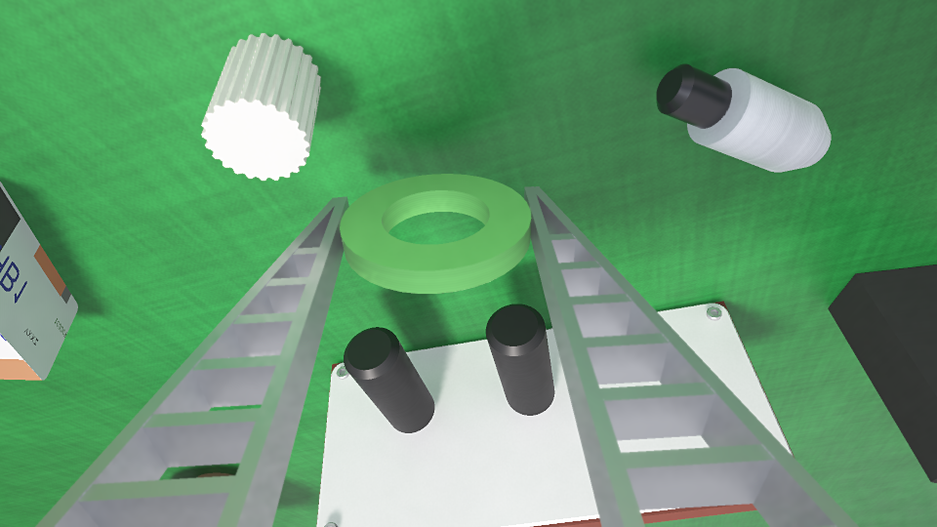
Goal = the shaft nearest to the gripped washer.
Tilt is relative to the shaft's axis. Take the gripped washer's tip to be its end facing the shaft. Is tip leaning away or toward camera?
toward
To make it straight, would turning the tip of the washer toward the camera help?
No
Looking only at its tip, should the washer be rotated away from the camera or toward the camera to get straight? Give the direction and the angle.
Away from the camera, 15°
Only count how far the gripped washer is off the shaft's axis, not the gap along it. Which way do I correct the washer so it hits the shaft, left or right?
right
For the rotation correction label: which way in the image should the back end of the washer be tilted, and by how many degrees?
Left, 12°
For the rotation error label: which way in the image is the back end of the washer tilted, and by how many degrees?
Right, 12°
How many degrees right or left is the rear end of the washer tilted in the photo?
12° right.
